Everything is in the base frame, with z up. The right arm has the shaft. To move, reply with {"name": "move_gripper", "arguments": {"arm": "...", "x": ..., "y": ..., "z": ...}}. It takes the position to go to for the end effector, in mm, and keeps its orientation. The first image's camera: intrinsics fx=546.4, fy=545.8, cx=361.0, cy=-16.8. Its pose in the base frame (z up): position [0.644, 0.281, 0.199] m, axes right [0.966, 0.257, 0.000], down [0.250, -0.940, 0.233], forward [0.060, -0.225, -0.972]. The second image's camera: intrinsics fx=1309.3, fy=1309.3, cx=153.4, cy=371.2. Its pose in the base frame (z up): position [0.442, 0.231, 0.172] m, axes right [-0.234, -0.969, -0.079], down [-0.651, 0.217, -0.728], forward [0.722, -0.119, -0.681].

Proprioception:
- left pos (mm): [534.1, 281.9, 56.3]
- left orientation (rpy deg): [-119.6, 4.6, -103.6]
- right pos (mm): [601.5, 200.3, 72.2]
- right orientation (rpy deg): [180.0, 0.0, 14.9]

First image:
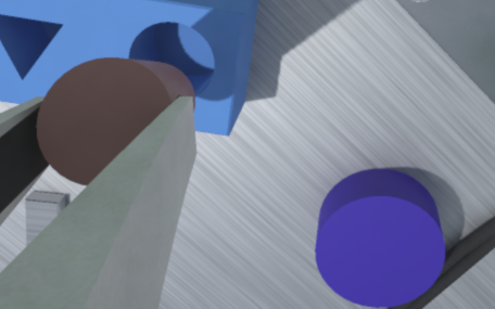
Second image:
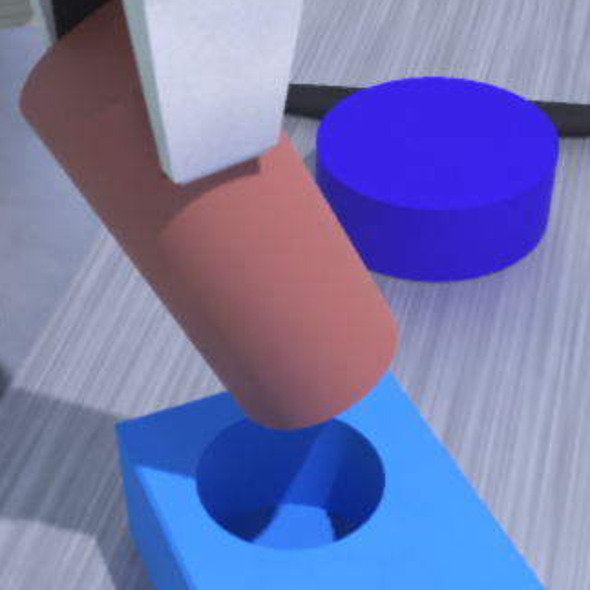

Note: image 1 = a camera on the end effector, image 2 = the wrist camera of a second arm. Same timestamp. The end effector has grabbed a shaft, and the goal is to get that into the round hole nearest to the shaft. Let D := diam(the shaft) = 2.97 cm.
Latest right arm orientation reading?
[180.0, 0.0, 14.9]
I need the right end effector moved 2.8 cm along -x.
{"name": "move_gripper", "arguments": {"arm": "right", "x": 573.5, "y": 200.3, "z": 72.2}}
